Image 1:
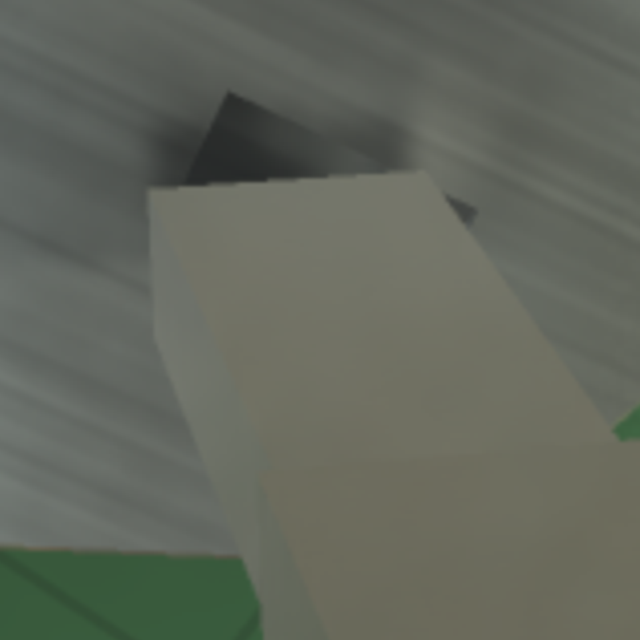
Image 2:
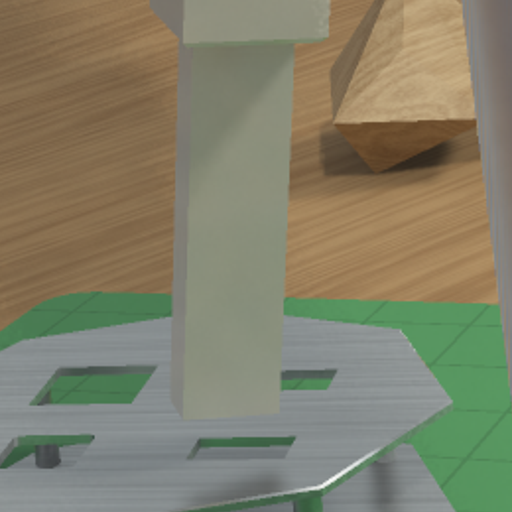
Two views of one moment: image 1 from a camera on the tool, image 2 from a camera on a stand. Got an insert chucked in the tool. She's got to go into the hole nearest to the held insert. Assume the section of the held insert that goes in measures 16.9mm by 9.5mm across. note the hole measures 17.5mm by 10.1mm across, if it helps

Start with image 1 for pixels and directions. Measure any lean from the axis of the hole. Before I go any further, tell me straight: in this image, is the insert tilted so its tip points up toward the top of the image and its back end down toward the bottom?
Yes
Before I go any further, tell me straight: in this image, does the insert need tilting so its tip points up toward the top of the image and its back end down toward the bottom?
No
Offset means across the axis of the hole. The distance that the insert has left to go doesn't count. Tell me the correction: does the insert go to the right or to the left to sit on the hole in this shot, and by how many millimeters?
To the right, 2 millimeters
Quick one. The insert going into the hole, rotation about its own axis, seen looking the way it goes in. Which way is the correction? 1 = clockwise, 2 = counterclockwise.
1
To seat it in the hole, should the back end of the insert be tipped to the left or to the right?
left
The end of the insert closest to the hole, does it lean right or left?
It leans left.
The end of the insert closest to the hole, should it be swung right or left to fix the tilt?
It should be swung right.
